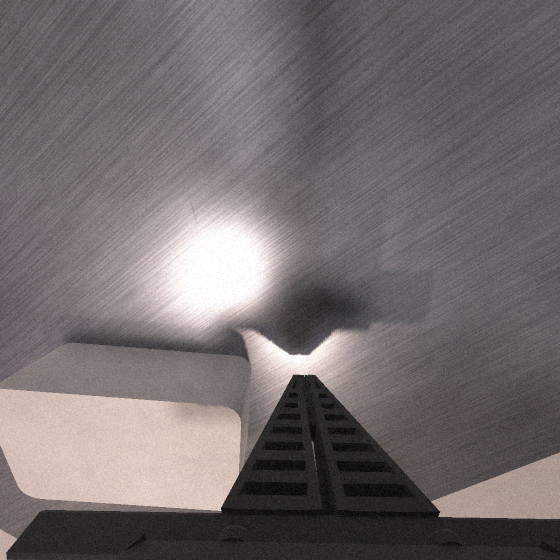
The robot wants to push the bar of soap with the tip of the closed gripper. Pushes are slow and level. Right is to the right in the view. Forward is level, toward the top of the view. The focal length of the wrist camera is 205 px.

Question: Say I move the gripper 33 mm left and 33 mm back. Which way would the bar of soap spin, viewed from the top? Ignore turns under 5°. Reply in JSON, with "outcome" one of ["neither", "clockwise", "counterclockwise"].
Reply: {"outcome": "clockwise"}

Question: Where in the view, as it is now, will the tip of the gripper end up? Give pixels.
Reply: (229, 439)

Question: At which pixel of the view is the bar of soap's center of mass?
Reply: (143, 423)

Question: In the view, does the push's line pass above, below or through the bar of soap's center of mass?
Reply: Below it
